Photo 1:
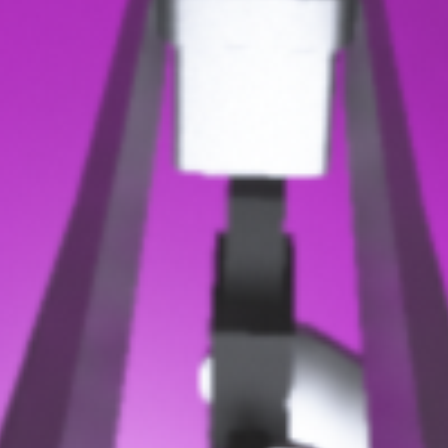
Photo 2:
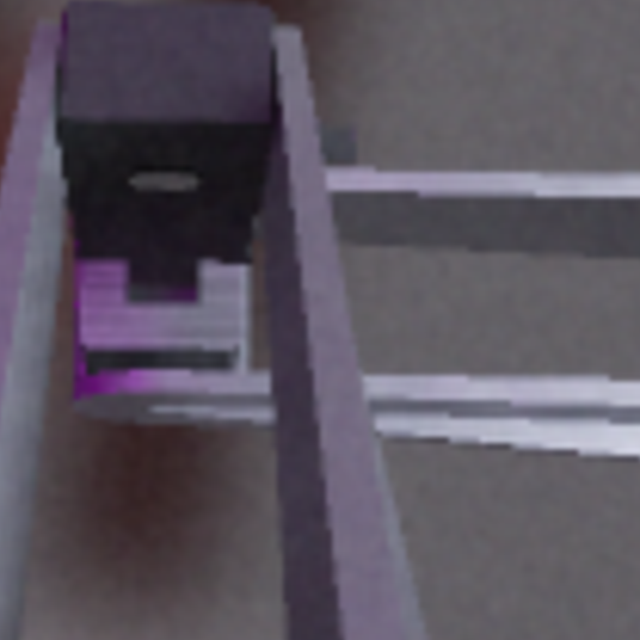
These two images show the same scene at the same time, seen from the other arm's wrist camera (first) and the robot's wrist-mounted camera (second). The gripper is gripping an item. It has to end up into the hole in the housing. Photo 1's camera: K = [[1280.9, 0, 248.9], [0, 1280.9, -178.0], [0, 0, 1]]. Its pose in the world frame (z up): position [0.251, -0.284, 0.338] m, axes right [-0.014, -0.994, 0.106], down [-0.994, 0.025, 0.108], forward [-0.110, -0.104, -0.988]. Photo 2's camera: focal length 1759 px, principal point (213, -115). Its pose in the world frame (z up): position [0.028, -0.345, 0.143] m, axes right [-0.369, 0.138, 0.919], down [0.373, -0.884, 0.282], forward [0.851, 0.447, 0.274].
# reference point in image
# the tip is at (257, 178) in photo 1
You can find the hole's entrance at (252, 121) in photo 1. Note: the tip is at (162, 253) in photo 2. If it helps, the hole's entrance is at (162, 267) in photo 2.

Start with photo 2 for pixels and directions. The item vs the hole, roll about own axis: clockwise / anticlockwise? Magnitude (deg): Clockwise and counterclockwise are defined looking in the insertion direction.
0°
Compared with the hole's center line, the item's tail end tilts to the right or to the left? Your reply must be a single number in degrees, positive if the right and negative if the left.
0
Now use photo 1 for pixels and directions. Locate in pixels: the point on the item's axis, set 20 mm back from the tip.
(252, 305)
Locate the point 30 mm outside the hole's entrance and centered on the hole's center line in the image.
(246, 314)
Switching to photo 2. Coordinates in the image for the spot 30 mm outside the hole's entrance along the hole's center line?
(162, 182)
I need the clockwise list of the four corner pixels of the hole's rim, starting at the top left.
(127, 230), (199, 232), (198, 304), (124, 303)
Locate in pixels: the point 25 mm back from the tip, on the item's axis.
(164, 179)
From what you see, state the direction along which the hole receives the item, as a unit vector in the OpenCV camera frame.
[-0.03, 0.45, 0.89]
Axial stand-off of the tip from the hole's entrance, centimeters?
0.82 cm
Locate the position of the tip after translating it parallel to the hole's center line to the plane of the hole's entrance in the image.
(162, 274)
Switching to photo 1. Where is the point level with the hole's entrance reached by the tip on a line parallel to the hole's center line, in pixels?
(259, 121)
